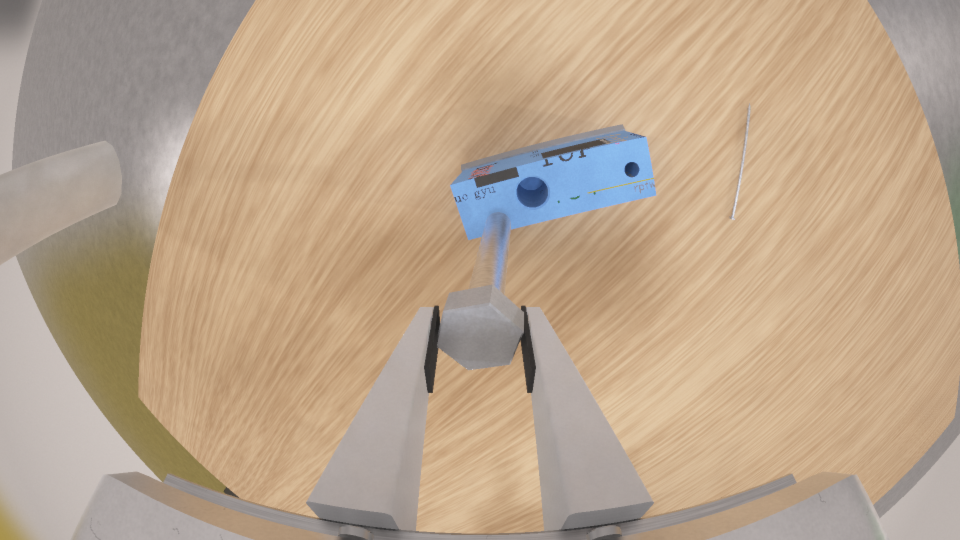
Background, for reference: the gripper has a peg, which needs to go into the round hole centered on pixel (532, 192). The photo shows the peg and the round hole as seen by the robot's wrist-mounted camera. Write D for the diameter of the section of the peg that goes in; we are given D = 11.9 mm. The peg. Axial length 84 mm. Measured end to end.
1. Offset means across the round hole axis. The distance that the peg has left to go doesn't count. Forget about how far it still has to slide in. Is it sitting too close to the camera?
No
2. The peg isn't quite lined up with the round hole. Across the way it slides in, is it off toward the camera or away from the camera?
away
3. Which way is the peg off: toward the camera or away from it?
Away from the camera, 14 mm.
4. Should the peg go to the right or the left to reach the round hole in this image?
The right
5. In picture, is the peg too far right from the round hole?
No
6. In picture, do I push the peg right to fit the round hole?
Yes
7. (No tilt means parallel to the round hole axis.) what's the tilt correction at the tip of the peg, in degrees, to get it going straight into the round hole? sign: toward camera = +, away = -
-4°
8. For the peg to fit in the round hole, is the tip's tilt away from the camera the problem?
No
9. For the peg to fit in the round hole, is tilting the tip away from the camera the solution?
Yes
